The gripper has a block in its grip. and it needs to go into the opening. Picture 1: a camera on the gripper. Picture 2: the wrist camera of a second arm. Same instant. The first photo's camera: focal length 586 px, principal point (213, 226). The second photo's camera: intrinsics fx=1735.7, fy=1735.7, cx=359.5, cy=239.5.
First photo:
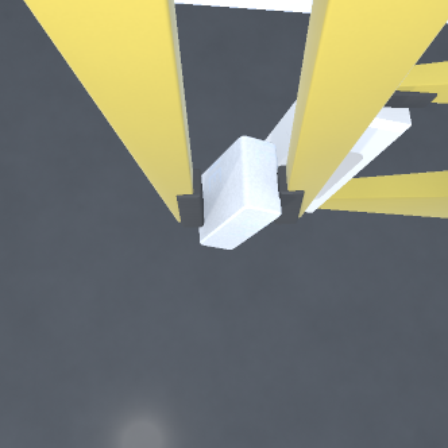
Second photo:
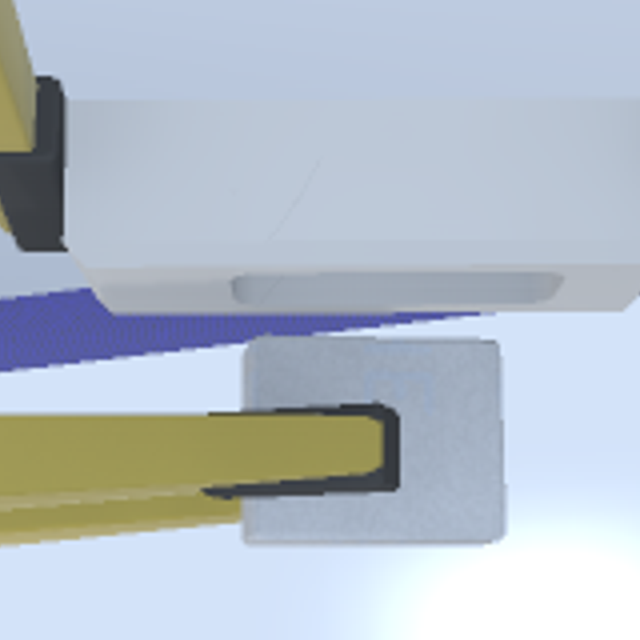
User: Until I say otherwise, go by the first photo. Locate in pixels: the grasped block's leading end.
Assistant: (235, 162)

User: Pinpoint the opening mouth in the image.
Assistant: (318, 176)

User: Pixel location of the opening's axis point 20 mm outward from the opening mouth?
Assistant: (324, 232)

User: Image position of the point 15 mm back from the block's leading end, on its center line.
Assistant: (237, 205)

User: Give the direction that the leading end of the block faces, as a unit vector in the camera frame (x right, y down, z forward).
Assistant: [-0.03, -0.91, 0.41]

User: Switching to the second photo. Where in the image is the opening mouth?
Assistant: (395, 289)

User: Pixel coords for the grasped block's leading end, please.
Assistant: (370, 345)

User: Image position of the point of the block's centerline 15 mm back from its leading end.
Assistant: (372, 472)

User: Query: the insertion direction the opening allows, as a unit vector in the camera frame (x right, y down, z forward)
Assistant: [-0.01, -0.97, 0.23]

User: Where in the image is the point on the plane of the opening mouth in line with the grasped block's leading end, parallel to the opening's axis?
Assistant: (370, 341)

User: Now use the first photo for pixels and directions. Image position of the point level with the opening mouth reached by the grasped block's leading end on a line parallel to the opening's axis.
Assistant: (235, 160)

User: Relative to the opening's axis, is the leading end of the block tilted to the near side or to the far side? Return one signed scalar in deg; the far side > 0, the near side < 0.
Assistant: 0.0

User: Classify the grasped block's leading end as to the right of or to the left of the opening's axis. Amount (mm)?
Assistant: 26 mm left

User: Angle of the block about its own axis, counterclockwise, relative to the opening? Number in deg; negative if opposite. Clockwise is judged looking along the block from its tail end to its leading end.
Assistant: -8.3

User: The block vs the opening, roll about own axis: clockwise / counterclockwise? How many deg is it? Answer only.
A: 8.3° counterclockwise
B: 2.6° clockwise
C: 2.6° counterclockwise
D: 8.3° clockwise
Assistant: D

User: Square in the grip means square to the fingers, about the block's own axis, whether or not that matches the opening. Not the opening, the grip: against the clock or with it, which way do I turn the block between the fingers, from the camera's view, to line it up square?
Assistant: against

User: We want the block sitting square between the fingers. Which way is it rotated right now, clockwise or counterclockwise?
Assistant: Right now it's rotated clockwise, by 28.9°.

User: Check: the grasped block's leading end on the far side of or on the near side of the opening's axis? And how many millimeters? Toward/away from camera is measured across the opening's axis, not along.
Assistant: 15 mm to the near side
